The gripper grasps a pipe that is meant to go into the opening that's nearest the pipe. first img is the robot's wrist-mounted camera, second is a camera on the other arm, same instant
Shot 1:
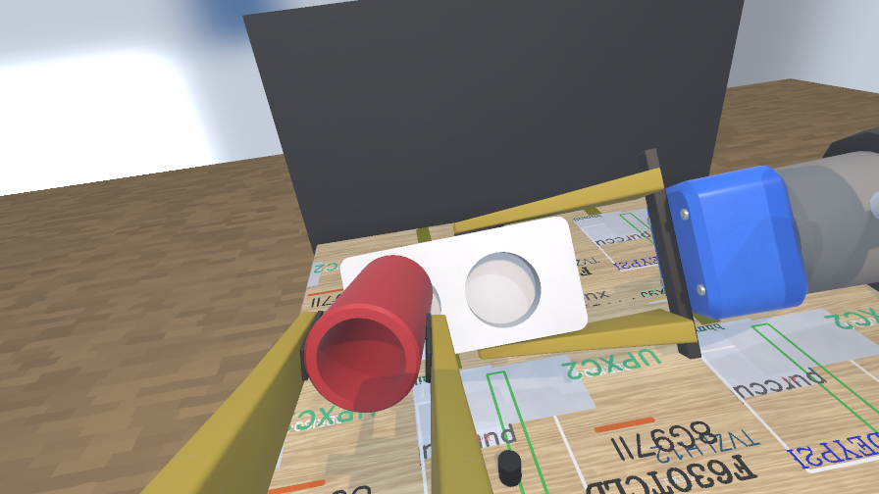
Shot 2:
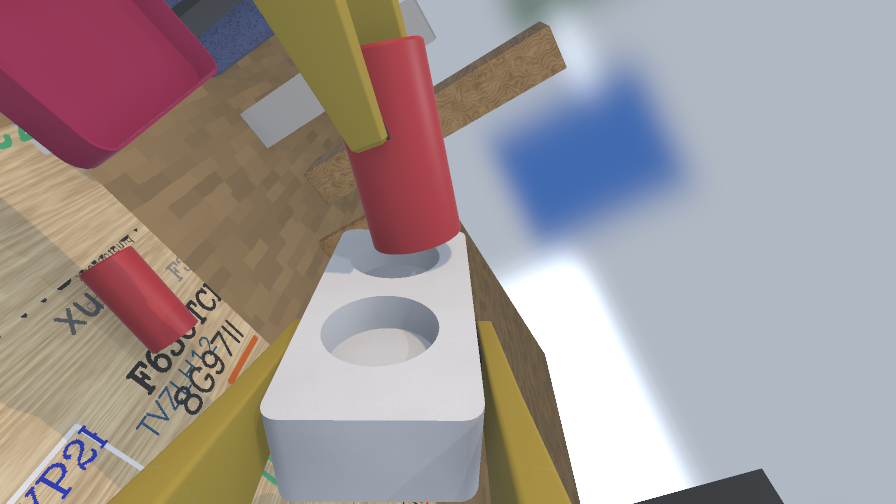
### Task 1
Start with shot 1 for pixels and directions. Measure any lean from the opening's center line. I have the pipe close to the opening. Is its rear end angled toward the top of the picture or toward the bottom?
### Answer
Bottom
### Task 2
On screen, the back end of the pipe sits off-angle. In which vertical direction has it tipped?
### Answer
Down
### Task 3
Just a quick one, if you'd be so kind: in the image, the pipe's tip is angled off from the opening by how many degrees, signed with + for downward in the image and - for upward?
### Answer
-13°
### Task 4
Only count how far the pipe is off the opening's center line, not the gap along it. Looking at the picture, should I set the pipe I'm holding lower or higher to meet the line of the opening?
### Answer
lower
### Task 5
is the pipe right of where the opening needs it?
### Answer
no
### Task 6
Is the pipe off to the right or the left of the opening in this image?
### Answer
The left
